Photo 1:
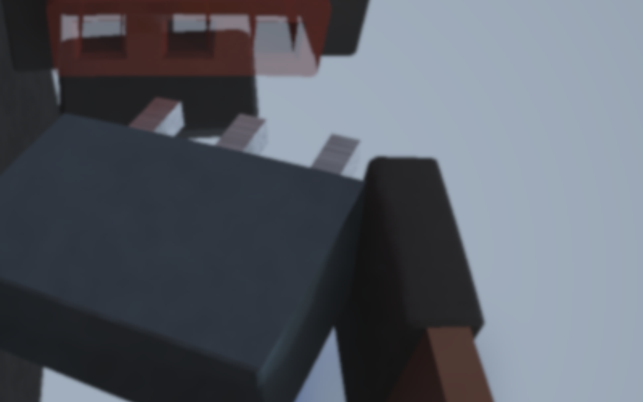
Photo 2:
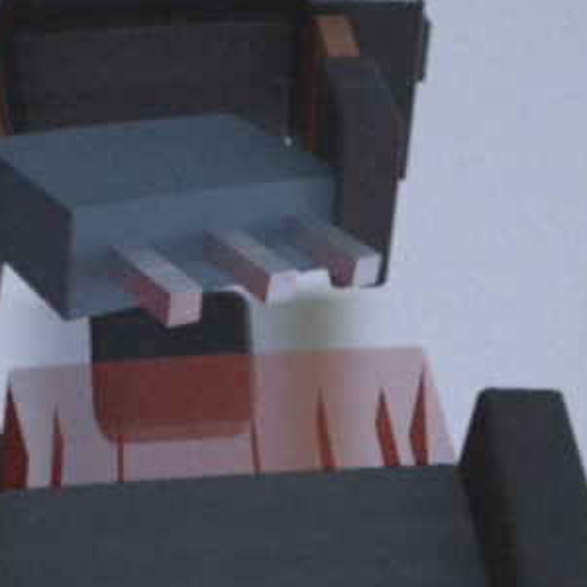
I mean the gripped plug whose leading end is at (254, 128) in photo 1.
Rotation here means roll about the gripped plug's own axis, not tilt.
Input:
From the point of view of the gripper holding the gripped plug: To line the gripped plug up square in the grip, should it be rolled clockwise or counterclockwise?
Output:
Clockwise

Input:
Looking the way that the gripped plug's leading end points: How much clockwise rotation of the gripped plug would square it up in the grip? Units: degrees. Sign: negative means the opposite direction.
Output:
9

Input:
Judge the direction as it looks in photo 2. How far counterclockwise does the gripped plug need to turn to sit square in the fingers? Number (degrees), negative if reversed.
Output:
9
